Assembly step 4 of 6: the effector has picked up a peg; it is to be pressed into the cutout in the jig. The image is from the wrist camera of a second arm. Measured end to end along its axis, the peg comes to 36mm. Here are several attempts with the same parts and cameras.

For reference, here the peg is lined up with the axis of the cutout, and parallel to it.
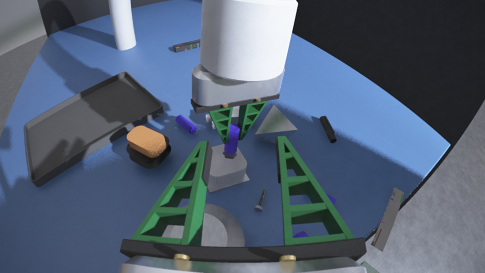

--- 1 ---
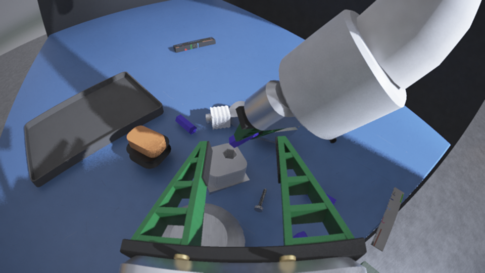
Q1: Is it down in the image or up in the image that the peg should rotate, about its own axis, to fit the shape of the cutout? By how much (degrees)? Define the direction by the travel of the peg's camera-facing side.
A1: down, 14 degrees
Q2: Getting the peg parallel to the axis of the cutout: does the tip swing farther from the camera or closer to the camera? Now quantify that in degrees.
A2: closer, 20 degrees
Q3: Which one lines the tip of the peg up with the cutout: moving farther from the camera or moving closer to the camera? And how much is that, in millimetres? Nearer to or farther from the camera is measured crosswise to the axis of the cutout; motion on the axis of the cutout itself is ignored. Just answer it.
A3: farther, 4.7 mm
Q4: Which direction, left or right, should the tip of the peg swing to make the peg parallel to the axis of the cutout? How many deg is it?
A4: right, 29 degrees
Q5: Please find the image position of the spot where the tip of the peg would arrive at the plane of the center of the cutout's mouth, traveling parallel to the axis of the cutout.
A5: (231, 156)

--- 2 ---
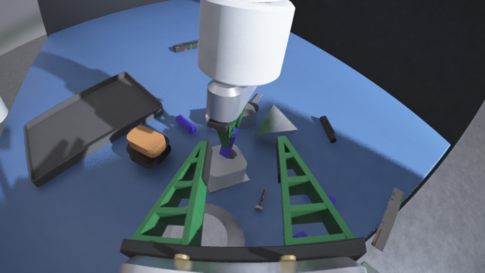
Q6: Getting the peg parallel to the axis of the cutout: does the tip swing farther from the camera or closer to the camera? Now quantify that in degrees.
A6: farther, 4 degrees
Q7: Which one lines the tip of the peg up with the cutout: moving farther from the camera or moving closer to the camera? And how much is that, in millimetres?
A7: farther, 1.2 mm
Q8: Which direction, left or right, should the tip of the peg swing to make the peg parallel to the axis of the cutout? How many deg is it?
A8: right, 7 degrees
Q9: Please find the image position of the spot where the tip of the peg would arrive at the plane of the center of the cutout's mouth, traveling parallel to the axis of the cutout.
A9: (224, 153)

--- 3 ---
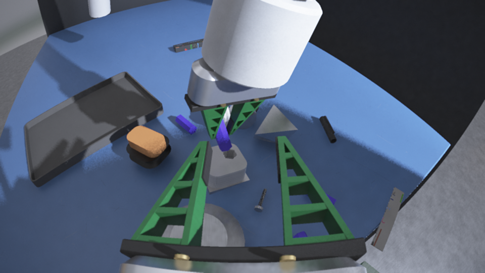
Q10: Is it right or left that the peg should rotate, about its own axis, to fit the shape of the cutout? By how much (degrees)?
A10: left, 1 degree
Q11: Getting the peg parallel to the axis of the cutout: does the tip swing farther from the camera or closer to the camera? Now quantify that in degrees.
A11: farther, 10 degrees
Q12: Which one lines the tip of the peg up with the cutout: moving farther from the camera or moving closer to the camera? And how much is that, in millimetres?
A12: farther, 9.0 mm
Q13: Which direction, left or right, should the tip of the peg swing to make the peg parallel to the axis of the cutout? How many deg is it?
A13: left, 22 degrees
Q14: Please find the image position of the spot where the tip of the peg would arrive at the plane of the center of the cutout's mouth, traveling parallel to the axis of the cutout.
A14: (224, 158)

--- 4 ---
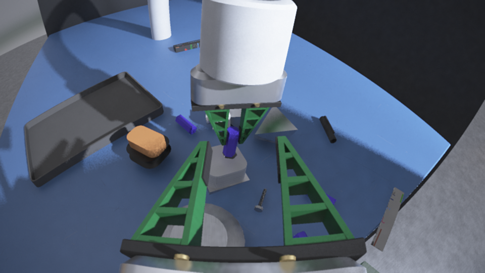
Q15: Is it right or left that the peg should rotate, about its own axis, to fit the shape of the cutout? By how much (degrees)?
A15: left, 3 degrees
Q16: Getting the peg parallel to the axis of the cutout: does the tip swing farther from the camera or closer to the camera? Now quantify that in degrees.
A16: 0 degrees
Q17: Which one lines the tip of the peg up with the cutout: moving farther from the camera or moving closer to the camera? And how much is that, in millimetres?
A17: farther, 0.9 mm
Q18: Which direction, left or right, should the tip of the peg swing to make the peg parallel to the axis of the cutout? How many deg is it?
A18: right, 3 degrees
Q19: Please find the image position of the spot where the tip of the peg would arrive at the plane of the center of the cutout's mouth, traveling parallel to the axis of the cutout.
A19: (228, 154)

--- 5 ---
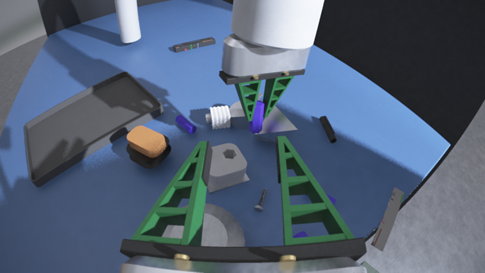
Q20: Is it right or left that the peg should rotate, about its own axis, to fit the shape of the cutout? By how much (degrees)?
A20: left, 1 degree
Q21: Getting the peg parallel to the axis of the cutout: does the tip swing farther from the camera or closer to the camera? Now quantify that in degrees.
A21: farther, 2 degrees
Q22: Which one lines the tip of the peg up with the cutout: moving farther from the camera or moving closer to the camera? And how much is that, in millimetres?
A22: closer, 13.8 mm
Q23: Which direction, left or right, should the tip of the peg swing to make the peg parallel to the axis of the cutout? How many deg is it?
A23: left, 6 degrees
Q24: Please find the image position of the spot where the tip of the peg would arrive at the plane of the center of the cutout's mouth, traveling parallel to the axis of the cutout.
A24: (251, 148)

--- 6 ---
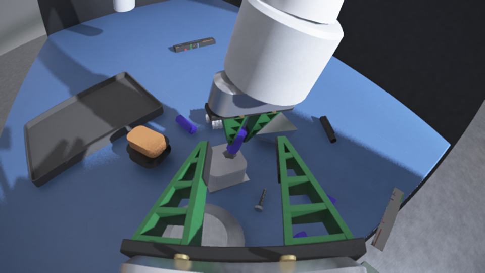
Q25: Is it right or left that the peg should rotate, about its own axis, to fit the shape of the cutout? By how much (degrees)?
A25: 0 degrees
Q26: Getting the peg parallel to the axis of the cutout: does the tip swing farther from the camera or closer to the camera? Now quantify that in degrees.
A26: closer, 9 degrees
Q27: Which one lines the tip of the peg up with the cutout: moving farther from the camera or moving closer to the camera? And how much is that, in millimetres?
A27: farther, 0.7 mm
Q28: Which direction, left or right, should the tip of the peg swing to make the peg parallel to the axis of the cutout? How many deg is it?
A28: right, 10 degrees
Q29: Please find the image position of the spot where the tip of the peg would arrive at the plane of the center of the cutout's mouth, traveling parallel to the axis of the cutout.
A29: (231, 154)

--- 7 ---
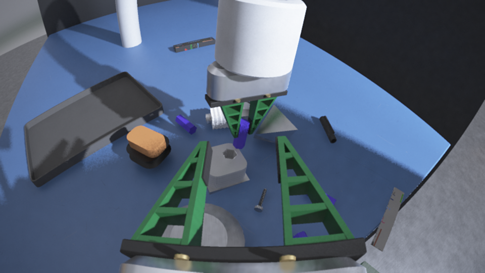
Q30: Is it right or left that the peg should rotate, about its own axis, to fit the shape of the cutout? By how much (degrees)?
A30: left, 6 degrees
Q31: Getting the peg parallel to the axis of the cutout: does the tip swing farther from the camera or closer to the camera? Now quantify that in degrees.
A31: farther, 4 degrees
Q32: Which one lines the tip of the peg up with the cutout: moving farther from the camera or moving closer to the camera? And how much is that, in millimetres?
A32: closer, 13.9 mm
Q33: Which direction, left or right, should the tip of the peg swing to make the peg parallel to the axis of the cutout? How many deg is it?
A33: right, 3 degrees
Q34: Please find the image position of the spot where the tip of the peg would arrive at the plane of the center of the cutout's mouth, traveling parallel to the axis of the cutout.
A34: (238, 146)
